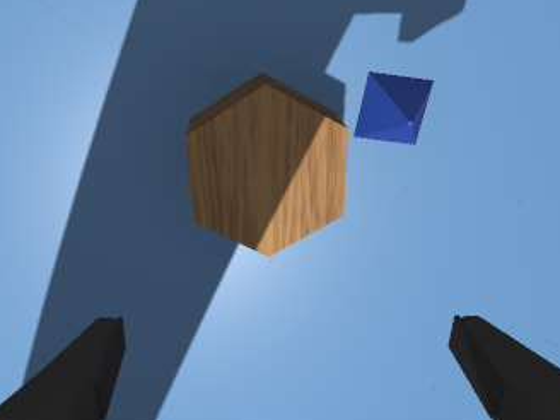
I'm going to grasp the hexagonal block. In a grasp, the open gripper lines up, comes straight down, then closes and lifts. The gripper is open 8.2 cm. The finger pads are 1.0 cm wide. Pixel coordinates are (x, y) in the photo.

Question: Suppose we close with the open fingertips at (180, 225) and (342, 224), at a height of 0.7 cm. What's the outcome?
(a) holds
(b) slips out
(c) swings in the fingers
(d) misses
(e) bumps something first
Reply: b
